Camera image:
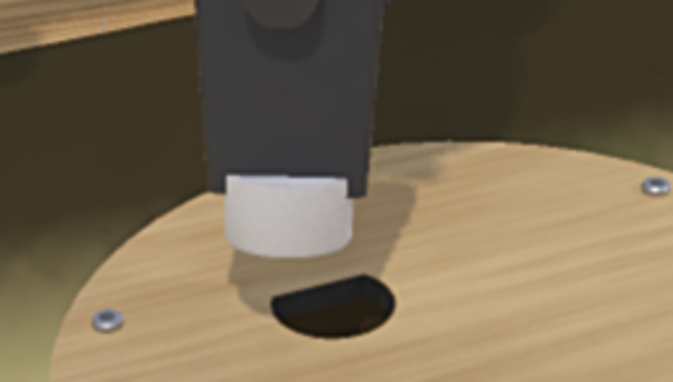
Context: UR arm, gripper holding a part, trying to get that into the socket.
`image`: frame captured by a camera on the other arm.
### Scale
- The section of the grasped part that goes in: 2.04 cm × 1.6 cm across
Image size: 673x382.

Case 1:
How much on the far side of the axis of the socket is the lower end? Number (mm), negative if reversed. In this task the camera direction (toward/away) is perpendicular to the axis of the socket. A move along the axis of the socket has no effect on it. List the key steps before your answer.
Lower end at (288, 238), socket at (333, 303)
Gap along the axis ≈ 13.2 mm
Pushed straight in, it lands at (290, 307)
Its miss has a component of 3.7 px to the near side
Scale that way ≈ 3.4 px/mm
Offset = 3.7 / 3.4 = 1.1 mm
Answer: -1.1
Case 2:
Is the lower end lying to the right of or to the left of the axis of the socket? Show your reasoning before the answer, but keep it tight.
Lower end at (288, 238), socket at (333, 303)
Gap along the axis ≈ 13.2 mm
Pushed straight in, it lands at (290, 307)
Its miss has a component of 43.0 px left
Scale that way ≈ 6.05 px/mm
Offset = 43.0 / 6.05 = 7.1 mm
Answer: left
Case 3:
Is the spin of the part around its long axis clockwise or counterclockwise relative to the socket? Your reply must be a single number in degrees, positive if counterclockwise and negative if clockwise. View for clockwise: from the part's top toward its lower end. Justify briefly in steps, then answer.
Across its lower end, its midline runs from (228, 236) to (348, 240)
Matched to the socket, that would run from (231, 245) to (343, 232)
So it's rolled about 26° clockwise
Answer: -26
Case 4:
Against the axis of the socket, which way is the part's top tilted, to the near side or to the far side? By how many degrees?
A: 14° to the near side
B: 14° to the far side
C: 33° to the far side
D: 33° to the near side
B
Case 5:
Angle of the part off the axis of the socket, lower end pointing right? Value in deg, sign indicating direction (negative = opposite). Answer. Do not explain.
-2
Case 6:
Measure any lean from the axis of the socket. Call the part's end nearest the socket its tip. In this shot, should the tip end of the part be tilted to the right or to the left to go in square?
It should be tilted to the right.
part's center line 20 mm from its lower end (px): (288, 113)
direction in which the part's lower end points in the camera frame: [-0.01, 0.89, 0.45]
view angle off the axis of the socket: 56°
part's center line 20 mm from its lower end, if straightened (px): (284, 124)
